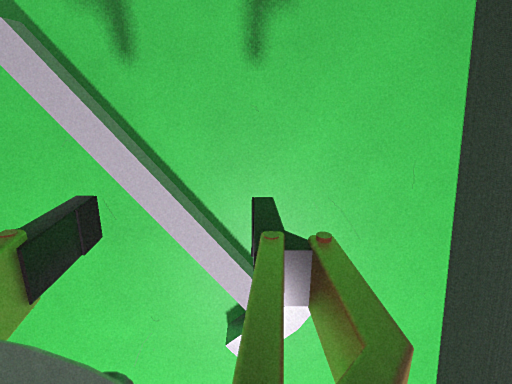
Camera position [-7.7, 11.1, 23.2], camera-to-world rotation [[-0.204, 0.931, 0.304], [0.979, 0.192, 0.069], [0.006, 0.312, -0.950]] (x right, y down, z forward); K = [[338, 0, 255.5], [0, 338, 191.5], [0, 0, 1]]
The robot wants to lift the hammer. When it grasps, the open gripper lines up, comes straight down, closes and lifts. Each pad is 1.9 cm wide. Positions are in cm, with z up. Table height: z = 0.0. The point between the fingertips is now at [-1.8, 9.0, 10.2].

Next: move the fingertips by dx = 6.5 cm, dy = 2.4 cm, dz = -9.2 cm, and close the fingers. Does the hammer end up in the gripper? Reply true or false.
true

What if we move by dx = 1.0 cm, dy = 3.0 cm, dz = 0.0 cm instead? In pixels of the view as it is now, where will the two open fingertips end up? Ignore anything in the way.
[170, 250] and [316, 251]

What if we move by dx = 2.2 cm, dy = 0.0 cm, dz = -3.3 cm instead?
[124, 231] and [243, 232]

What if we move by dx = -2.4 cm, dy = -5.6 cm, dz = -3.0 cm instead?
[10, 122] and [145, 123]

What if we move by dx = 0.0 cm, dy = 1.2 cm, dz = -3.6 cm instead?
[153, 194] and [274, 195]

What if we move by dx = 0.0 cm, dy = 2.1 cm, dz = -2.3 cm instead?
[163, 206] and [293, 207]

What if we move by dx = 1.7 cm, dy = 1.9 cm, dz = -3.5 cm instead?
[163, 227] and [281, 228]

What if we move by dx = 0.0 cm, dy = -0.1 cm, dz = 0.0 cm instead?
[98, 216] and [250, 217]

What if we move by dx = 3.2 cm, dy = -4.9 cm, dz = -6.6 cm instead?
[63, 207] and [165, 208]
